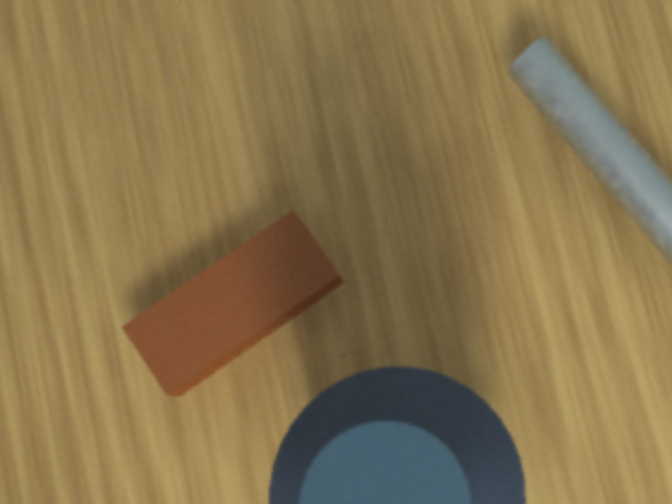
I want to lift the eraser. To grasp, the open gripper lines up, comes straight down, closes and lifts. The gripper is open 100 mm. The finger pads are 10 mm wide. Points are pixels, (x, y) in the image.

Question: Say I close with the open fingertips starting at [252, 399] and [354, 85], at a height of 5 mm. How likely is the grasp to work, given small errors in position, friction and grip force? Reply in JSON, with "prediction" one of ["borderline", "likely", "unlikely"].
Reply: {"prediction": "unlikely"}
